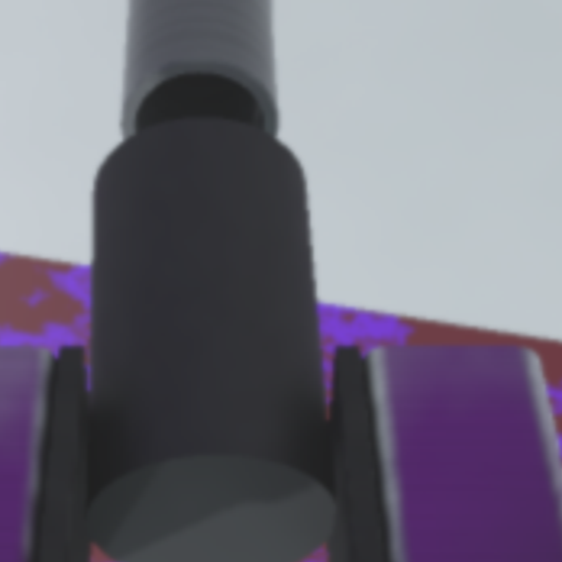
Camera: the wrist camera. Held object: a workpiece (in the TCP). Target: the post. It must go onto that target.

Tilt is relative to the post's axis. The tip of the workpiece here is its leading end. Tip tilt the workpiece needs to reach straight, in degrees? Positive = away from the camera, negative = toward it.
+10°

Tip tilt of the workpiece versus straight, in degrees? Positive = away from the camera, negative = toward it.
-10°

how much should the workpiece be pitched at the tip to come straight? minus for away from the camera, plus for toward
-10°

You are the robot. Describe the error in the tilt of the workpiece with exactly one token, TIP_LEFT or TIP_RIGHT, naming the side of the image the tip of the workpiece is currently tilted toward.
TIP_LEFT

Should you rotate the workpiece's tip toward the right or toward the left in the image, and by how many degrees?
Toward the right, 2°

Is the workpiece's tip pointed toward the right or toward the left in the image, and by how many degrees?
Toward the left, 2°
